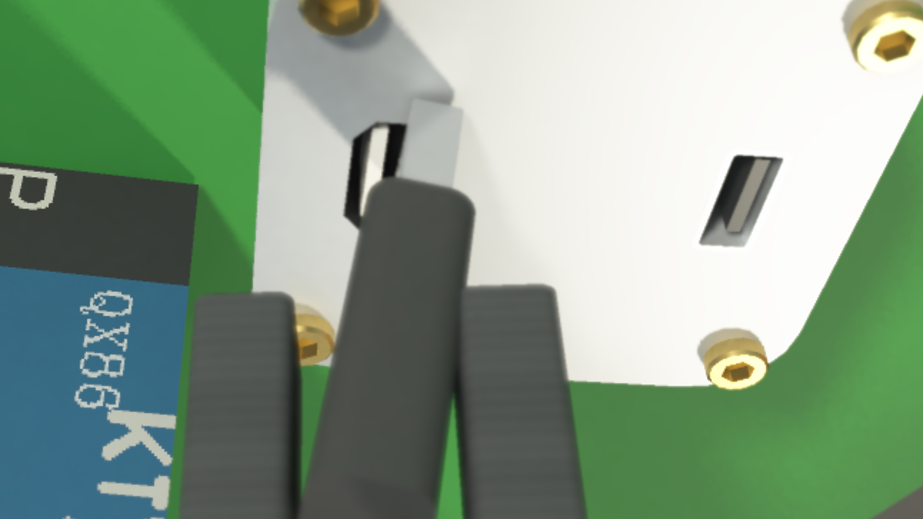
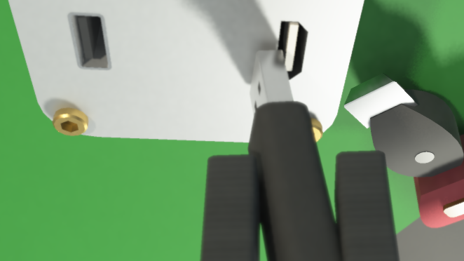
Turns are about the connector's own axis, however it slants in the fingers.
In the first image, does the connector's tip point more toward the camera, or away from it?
Away

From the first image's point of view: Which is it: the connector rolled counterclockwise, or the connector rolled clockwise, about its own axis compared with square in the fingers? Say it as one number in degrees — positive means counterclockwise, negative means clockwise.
-10

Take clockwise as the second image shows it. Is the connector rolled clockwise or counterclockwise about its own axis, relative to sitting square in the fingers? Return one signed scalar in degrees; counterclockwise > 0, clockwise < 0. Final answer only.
-10

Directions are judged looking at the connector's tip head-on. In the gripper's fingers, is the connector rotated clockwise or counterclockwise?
Counterclockwise
